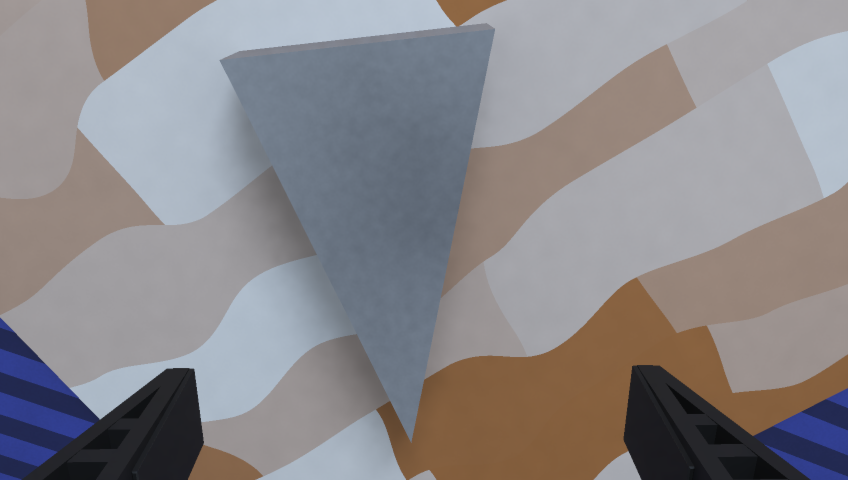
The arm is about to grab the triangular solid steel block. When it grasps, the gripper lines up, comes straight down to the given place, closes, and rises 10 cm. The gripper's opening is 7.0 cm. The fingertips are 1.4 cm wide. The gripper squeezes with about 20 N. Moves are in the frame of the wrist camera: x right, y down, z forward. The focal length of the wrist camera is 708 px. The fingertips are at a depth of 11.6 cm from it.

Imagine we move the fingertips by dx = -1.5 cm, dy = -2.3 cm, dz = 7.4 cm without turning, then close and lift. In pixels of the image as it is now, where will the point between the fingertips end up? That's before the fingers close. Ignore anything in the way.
(362, 253)

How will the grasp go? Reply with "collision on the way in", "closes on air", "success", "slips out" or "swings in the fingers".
success
